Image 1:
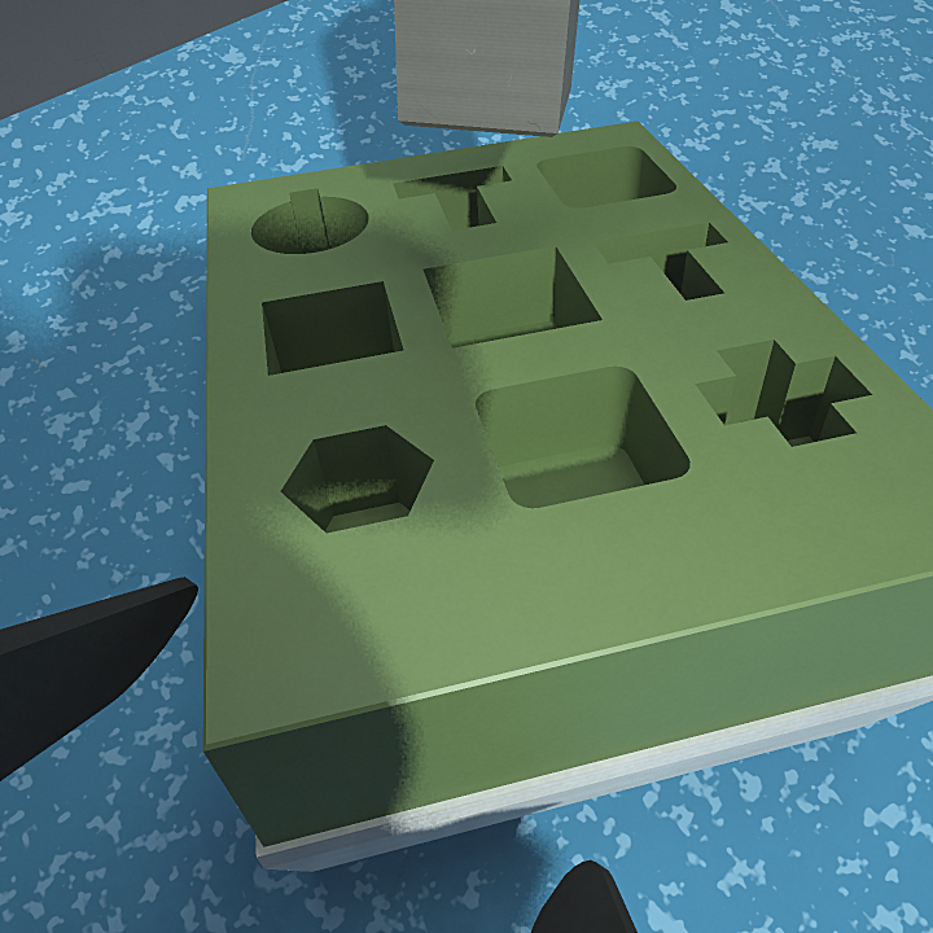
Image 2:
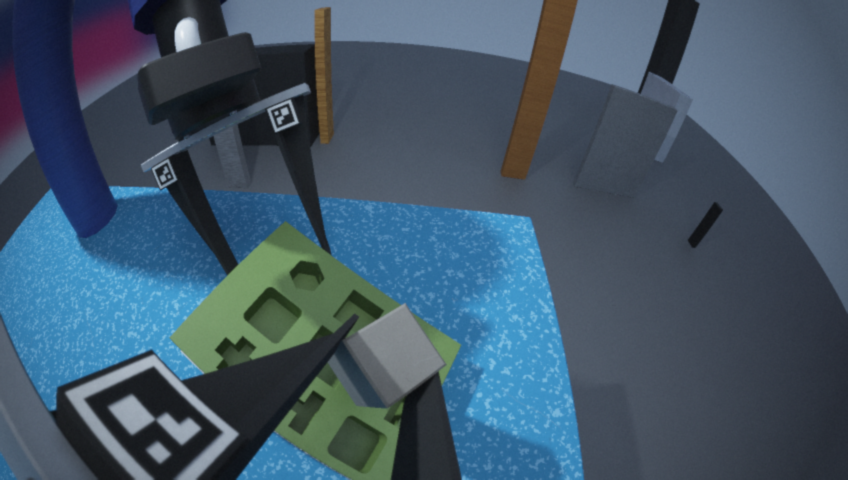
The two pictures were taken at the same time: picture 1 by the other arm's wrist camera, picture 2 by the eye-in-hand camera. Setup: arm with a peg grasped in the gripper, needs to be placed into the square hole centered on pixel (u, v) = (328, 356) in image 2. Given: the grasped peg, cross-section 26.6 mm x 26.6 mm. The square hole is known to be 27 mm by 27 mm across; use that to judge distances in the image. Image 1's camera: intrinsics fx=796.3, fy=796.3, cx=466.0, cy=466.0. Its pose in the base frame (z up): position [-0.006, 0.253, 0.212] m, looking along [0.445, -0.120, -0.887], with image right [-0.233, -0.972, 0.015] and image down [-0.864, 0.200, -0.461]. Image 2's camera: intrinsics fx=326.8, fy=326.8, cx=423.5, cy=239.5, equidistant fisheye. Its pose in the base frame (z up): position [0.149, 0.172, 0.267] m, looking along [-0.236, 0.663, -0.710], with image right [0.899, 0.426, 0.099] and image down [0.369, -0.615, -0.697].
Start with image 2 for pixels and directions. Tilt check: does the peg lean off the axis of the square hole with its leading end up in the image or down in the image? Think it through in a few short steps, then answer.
Leading end at (363, 368)
50 mm back along its center line: (394, 355)
If it were straight, that would be at (394, 339)
The difference has a component of 15.4 px down in the image
At about 2.73 px/mm, that's 15.4 / 2.73 = 5.6 mm
Its tail end leans asin(5.6 / 50) = 6° that way, so its leading end points up in the image
Answer: up
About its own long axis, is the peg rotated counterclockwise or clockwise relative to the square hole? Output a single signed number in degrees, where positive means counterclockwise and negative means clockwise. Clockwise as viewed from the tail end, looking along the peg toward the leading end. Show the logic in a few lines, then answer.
Across its leading end, its midline runs from (349, 347) to (377, 389)
Matched to the square hole, that would run from (342, 353) to (384, 382)
So it's rolled about 23° clockwise
Answer: -23
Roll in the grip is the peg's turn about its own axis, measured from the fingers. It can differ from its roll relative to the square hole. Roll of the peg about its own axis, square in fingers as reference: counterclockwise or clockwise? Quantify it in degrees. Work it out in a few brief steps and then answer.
Across its leading end, its midline runs from (349, 347) to (377, 389)
Square in the fingers, that would run from (342, 353) to (384, 382)
So it's rolled about 23° clockwise
Answer: 23° clockwise
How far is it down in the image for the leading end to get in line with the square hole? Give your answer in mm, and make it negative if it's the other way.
-10.1
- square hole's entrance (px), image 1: (507, 293)
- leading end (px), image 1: (489, 109)
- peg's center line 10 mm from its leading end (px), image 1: (491, 47)
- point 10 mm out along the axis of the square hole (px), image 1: (506, 244)
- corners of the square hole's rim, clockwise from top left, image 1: (422, 269), (555, 245), (602, 320), (452, 348)
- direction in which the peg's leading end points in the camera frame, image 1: [-0.02, 0.76, 0.64]
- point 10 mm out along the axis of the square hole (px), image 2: (330, 352)
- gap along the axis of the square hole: 26.4 mm
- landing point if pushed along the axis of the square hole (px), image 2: (352, 377)
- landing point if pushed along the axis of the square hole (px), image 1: (494, 244)
